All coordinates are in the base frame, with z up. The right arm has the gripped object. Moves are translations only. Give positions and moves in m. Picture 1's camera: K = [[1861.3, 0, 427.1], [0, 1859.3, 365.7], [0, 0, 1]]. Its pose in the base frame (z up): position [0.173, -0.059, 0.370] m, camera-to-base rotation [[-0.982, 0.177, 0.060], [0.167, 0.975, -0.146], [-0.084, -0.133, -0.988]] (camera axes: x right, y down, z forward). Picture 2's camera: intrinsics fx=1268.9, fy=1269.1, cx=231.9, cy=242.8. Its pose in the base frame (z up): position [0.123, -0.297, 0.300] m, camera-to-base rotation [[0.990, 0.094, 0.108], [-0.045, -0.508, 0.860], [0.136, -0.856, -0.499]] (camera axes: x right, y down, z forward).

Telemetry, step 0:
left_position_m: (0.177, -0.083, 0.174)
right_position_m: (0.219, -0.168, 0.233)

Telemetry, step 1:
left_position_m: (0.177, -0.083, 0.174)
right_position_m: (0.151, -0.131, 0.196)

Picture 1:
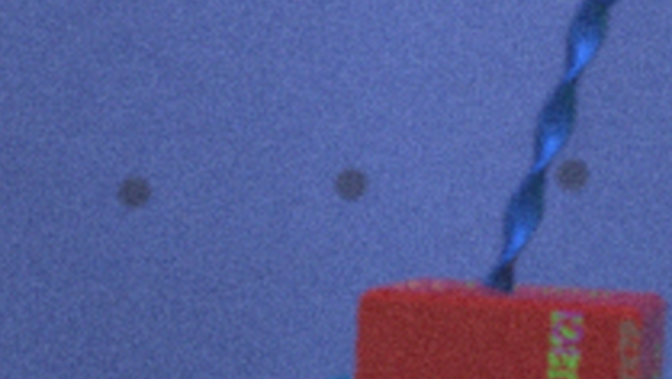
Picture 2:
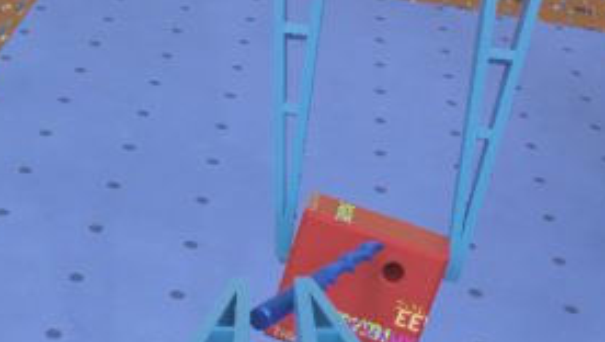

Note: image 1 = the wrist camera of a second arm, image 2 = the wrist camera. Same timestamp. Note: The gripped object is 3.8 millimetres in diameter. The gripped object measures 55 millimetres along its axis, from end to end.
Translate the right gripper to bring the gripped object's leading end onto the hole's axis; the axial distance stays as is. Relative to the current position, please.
(0.004, -0.002, -0.004)

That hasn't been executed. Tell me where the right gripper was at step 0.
(0.219, -0.168, 0.233)
